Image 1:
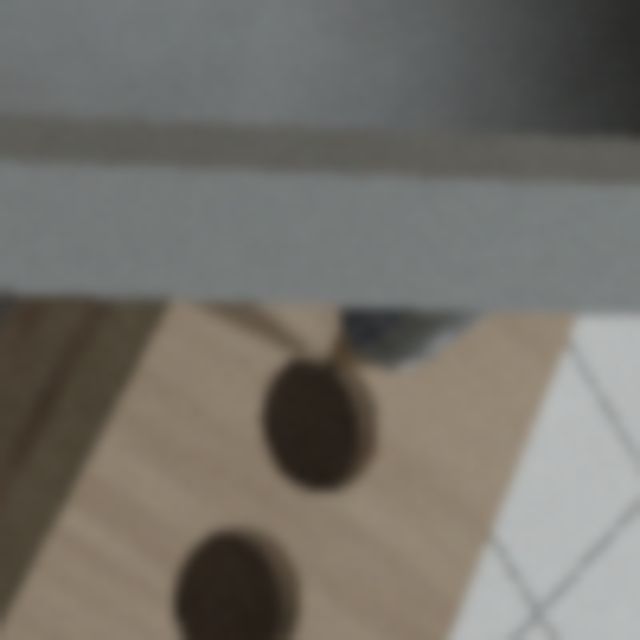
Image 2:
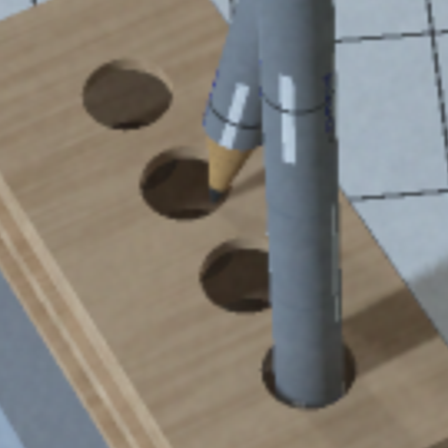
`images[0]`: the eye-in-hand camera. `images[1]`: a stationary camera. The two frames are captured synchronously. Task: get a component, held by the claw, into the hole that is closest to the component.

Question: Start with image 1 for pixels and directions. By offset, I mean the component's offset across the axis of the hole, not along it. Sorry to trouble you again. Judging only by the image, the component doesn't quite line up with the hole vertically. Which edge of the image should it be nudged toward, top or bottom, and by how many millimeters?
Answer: Bottom, 4.8 mm
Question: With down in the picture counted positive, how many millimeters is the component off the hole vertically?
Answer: -4.8 mm
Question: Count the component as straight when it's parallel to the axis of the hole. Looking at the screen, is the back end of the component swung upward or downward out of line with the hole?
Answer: upward
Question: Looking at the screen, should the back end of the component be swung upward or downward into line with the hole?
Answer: downward
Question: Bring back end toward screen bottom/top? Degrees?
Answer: Toward screen bottom, 10°
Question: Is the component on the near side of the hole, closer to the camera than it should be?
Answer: No
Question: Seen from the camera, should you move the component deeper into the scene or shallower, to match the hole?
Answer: Shallower
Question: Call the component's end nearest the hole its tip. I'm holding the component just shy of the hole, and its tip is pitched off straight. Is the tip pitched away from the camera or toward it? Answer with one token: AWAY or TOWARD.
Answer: AWAY
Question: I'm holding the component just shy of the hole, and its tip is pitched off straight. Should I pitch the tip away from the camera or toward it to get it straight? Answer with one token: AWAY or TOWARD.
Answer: TOWARD
